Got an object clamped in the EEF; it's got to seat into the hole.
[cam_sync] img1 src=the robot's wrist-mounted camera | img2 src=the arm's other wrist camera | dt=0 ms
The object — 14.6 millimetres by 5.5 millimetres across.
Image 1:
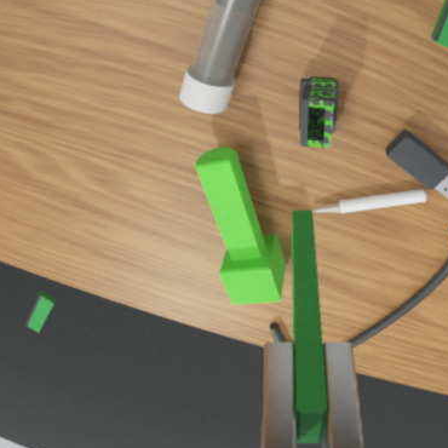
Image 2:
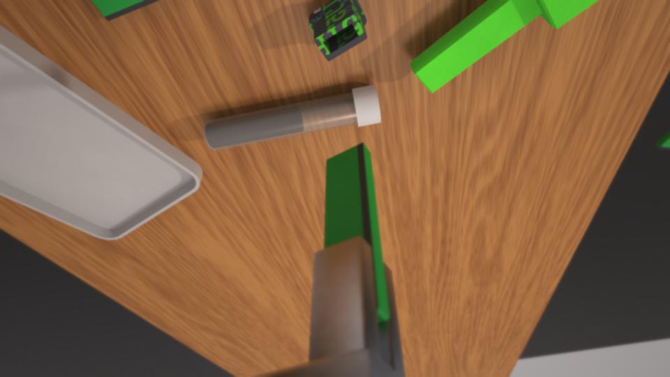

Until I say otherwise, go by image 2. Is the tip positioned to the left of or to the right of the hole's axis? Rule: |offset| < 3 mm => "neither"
Left

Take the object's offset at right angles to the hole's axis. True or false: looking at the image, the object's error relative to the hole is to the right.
False

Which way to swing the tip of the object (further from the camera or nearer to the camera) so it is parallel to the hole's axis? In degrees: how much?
5° nearer

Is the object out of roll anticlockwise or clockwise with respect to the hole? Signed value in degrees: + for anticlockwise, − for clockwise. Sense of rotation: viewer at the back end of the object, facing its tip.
0

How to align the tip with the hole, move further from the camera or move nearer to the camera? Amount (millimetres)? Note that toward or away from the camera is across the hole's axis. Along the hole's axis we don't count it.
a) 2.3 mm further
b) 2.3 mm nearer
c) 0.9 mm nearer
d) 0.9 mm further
b

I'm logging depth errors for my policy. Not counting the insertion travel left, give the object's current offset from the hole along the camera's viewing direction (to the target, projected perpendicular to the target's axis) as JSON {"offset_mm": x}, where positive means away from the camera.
{"offset_mm": 2.3}
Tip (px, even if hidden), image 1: (301, 229)
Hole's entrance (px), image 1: (316, 124)
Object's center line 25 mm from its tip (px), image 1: (304, 293)
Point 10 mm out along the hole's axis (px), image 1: (315, 134)
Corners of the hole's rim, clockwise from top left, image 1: (308, 106), (325, 107), (323, 141), (307, 140)
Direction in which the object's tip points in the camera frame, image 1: [0.00, -0.69, 0.73]
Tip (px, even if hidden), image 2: (348, 155)
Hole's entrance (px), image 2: (340, 39)
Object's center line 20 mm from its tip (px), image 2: (349, 195)
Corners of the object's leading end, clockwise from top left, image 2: (329, 158), (362, 143), (367, 151), (335, 166)
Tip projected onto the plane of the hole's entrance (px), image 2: (332, 45)
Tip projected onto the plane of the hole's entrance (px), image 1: (315, 114)

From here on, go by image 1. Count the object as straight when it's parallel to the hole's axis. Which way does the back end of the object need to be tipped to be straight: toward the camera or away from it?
The back end needs to be tipped away from the camera.
